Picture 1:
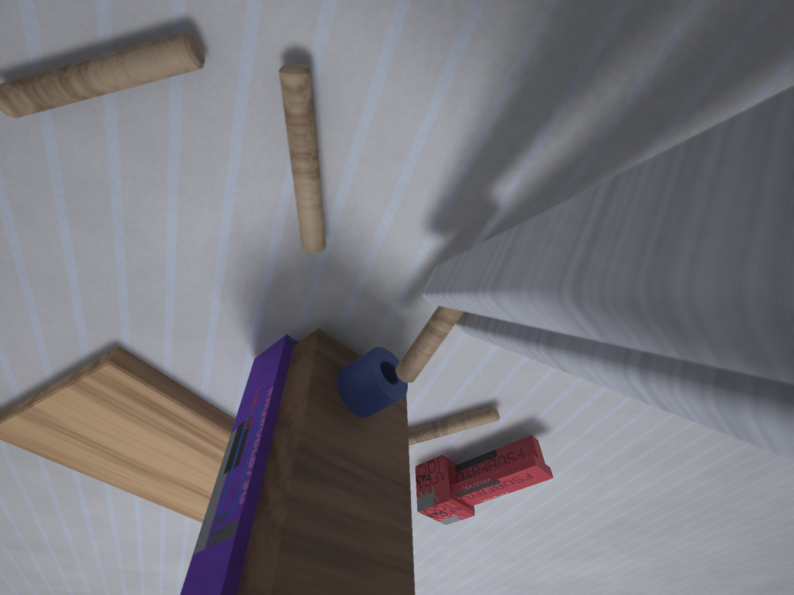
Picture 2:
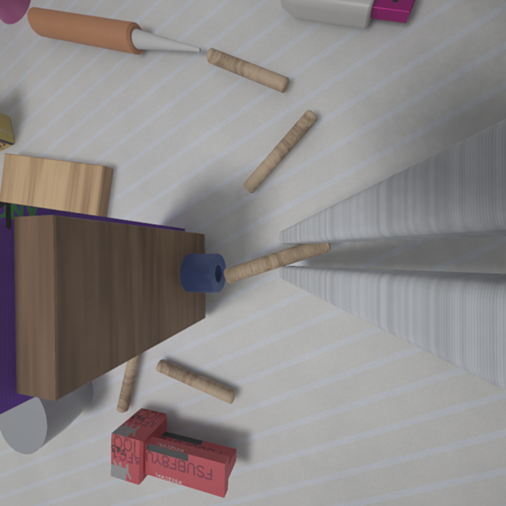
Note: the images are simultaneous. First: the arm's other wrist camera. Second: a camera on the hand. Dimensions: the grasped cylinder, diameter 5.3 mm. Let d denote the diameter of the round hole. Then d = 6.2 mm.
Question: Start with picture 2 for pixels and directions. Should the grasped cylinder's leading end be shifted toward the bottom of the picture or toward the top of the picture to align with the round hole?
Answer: Up
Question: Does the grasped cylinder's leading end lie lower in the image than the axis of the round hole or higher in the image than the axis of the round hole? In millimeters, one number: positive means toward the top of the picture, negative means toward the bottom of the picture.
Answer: -1.1
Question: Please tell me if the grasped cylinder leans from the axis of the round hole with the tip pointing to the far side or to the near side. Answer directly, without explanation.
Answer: Near side
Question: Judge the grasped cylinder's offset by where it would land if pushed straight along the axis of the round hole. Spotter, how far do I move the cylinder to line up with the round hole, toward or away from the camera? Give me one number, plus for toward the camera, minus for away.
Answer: -2.7 mm
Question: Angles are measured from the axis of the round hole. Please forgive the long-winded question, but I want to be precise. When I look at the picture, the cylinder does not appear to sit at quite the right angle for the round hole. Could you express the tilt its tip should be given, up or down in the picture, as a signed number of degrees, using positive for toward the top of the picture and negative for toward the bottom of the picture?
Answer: +19°
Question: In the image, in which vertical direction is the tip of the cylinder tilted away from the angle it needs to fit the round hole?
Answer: Down
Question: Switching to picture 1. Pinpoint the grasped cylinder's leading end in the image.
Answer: [403, 376]
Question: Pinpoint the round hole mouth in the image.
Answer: [390, 371]
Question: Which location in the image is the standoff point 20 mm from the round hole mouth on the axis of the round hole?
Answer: [454, 333]
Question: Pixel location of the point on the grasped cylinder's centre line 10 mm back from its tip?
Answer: [425, 345]
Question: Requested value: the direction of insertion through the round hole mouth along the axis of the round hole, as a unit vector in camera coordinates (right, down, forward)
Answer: [-0.74, 0.51, 0.43]
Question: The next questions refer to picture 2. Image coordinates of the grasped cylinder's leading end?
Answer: [225, 276]
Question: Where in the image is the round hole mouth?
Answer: [219, 273]
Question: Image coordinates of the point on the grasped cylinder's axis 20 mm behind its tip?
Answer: [281, 258]
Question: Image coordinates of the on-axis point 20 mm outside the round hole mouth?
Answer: [274, 274]
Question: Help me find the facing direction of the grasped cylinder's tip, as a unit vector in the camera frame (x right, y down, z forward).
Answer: [-0.95, 0.31, 0.07]
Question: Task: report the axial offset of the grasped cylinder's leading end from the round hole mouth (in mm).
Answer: 3.7
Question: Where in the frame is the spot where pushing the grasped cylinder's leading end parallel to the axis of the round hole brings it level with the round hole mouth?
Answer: [215, 276]
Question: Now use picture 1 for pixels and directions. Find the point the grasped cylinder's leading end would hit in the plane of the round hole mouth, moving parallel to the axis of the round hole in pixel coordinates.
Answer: [392, 382]
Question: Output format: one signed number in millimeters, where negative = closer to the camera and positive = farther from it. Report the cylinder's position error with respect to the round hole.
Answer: -1.5
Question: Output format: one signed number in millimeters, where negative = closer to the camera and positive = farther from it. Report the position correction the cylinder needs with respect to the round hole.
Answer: 1.5
